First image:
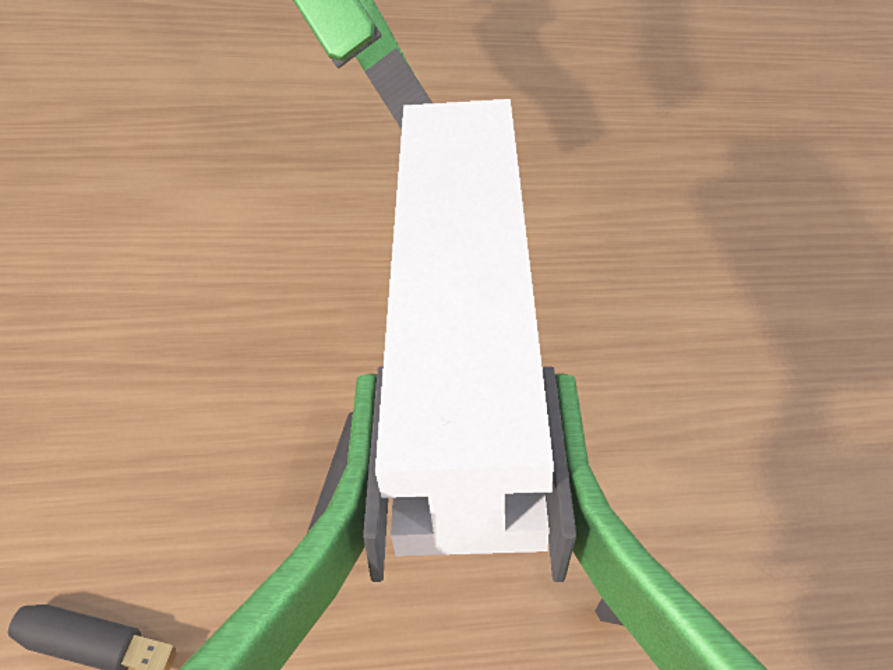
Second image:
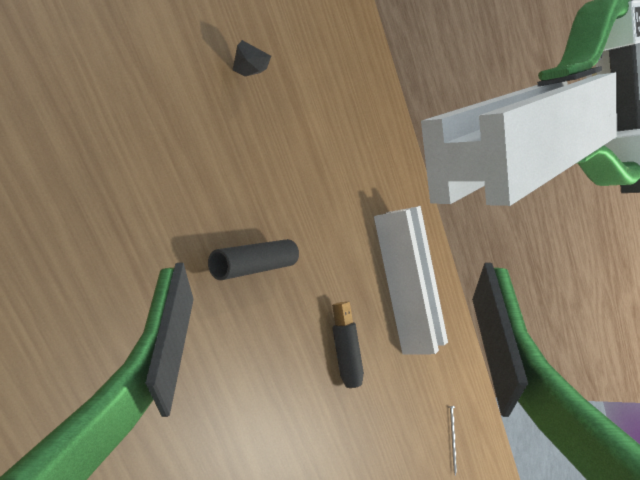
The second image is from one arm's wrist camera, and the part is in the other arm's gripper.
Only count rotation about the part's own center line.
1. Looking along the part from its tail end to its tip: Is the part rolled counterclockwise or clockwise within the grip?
counterclockwise
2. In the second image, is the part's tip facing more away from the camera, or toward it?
toward
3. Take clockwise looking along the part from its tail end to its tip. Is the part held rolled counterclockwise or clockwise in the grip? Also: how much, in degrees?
4° counterclockwise
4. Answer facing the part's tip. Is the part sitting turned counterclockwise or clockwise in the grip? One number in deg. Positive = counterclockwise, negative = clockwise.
-4
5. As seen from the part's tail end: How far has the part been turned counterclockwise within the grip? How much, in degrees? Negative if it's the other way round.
4
